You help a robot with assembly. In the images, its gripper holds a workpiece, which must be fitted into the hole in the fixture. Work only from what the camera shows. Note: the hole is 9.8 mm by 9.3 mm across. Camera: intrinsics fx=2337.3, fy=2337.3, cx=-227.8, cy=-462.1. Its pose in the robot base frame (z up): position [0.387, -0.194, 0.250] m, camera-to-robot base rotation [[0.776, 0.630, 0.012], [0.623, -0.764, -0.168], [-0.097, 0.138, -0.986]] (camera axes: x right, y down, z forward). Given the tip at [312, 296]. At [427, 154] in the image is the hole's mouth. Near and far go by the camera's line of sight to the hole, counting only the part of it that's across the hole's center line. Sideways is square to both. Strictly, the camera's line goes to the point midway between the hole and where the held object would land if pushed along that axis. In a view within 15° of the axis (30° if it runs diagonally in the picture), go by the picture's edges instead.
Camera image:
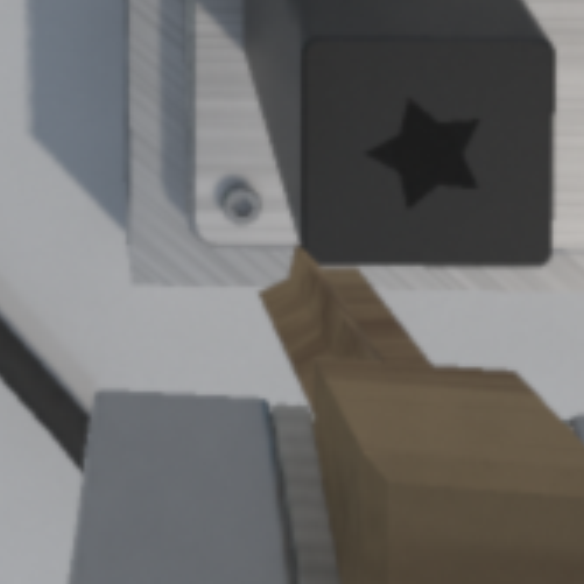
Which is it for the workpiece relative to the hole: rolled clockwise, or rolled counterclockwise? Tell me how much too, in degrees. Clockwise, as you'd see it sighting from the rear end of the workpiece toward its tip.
Clockwise, 2°

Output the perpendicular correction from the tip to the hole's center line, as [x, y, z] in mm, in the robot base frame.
[4.9, 11.4, 0.0]

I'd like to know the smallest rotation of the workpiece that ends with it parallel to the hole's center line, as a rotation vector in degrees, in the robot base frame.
[12, 12, 0]

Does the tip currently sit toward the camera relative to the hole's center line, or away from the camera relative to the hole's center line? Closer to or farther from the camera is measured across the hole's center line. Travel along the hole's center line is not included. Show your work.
Tip at [312, 296], hole at [427, 154]
Gap along the axis ≈ 14.5 mm
Pushed straight in, it lands at [289, 216]
Its miss has a component of 18.0 px away from the camera
Scale that way ≈ 11.74 px/mm
Offset = 18.0 / 11.74 = 1.5 mm
=> Away

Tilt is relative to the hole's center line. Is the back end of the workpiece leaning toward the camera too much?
Yes

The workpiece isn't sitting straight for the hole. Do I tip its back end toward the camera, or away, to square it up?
Away

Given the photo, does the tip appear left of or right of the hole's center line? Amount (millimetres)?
Left, 12.3 mm

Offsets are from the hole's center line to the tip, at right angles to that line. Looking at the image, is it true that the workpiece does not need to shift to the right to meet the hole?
No

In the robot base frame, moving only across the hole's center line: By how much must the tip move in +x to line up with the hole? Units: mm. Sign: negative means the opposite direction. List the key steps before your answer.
Move right ≈ 12.3 mm, along [0.51, 0.86, 0.00]
Move away from the camera ≈ -1.5 mm, along [0.86, -0.51, 0.00]
x: 12.3 × 0.51 + -1.5 × 0.86 = 5.0 mm
=> 5.0

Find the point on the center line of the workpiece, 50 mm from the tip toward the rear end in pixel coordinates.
[398, 440]

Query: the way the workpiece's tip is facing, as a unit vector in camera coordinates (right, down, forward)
[0.13, 0.16, 0.98]

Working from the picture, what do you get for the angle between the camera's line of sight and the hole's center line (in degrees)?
24°
